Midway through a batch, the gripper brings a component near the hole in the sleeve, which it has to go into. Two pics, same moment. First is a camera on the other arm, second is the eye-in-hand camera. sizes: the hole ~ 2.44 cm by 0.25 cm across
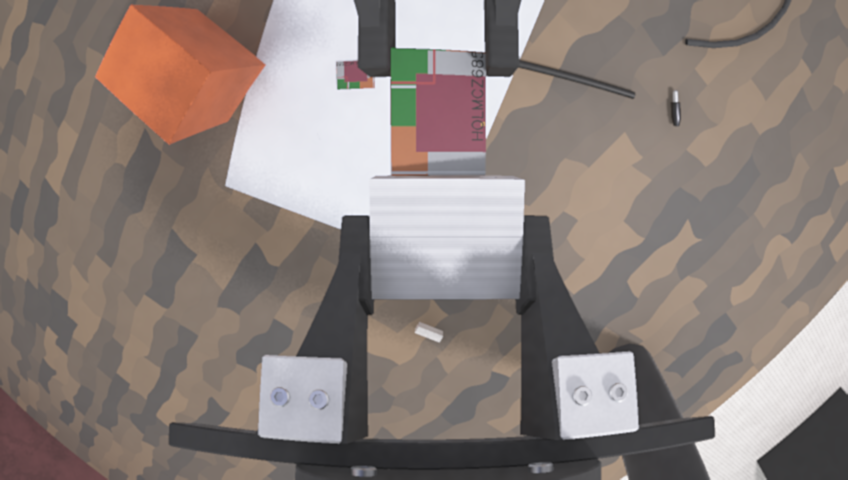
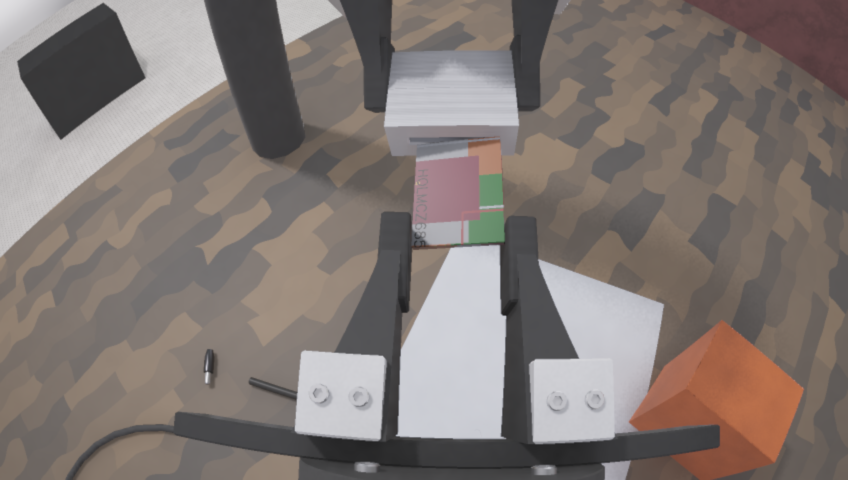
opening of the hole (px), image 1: [445, 176]
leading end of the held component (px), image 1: [438, 175]
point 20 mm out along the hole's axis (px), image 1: [446, 97]
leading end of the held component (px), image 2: [458, 141]
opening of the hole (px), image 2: [452, 140]
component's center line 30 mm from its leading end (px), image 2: [457, 239]
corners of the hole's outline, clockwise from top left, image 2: [409, 139], [494, 138], [494, 143], [410, 143]
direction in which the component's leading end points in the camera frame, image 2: [0.04, -0.92, 0.38]
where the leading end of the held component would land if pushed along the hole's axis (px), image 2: [458, 140]
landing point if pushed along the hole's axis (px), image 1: [438, 176]

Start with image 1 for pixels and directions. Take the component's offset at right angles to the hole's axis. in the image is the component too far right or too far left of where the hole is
too far left

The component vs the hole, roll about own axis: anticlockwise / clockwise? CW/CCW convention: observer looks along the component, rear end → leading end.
anticlockwise

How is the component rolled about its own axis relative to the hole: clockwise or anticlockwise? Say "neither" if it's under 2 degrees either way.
anticlockwise

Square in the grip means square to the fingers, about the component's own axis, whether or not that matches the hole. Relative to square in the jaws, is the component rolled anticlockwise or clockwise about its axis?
anticlockwise

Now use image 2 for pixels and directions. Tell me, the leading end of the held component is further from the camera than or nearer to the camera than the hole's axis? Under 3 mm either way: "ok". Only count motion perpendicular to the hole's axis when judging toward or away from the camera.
ok
